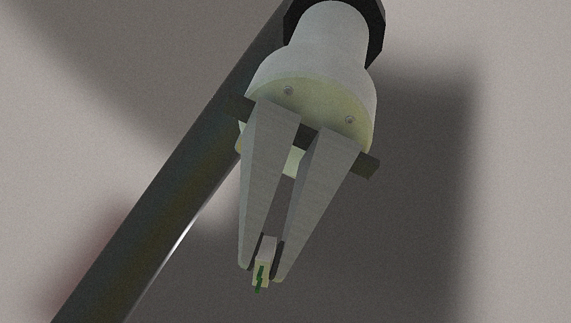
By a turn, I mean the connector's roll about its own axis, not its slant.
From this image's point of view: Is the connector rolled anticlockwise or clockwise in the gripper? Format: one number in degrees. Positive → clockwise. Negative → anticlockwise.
-18
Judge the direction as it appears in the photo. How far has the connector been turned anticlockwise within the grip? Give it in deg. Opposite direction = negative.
18
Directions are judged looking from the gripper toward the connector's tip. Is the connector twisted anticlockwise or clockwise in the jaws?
clockwise
